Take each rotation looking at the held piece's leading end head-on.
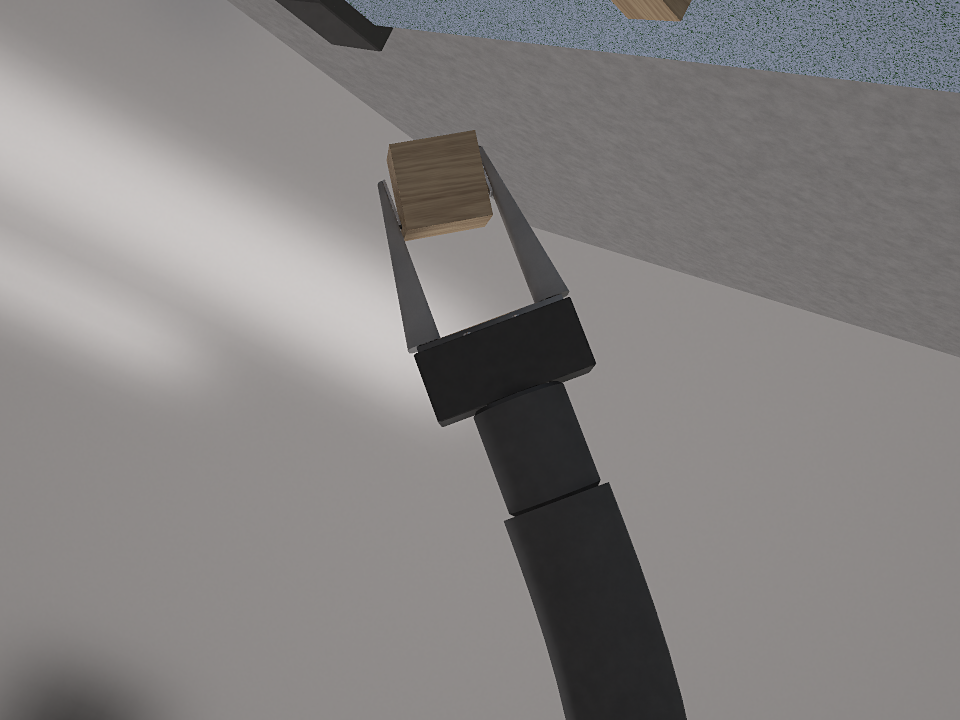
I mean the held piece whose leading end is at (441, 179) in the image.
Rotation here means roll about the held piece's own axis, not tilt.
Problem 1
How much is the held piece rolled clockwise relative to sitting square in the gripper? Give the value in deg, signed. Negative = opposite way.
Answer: 9

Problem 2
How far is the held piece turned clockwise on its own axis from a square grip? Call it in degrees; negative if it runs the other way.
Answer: 9
